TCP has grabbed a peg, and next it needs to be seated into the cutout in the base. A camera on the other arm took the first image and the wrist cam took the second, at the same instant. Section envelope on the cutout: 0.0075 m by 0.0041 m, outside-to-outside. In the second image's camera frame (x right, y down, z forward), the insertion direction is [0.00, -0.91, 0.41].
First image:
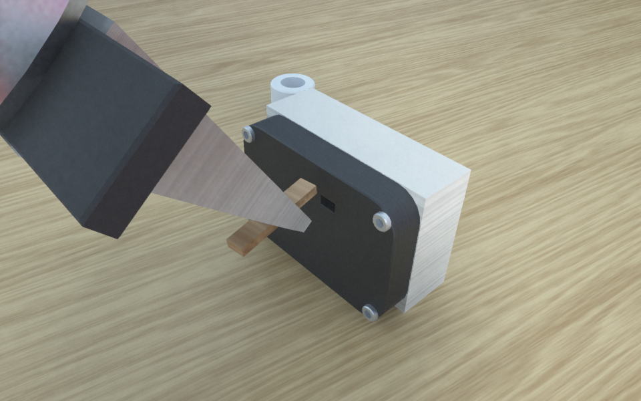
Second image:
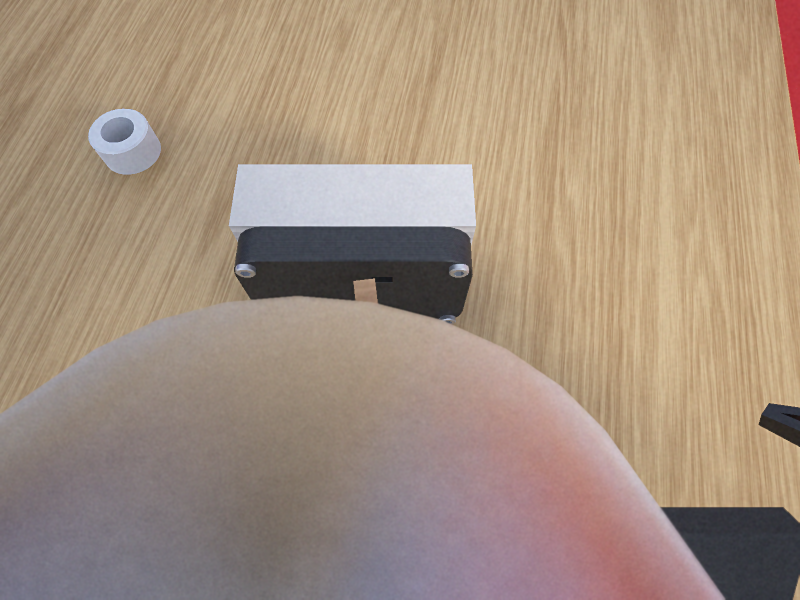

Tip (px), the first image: (308, 185)
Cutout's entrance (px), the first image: (327, 203)
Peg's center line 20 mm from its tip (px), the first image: (270, 218)
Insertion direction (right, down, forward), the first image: [0.73, -0.40, 0.55]
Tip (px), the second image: (364, 281)
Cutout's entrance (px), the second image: (381, 279)
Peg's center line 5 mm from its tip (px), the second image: (366, 295)
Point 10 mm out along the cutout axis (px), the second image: (381, 305)
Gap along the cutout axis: 4.1 mm
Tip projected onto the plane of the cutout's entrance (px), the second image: (364, 270)
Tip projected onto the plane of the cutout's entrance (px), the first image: (317, 181)
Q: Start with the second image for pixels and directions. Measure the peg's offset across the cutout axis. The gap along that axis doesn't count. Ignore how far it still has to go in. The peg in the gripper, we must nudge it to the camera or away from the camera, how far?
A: Away from the camera, 6.7 mm.
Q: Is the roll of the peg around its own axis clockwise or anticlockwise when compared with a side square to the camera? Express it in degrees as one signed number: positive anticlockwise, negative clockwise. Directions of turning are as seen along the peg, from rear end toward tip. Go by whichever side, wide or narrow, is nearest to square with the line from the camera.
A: +1
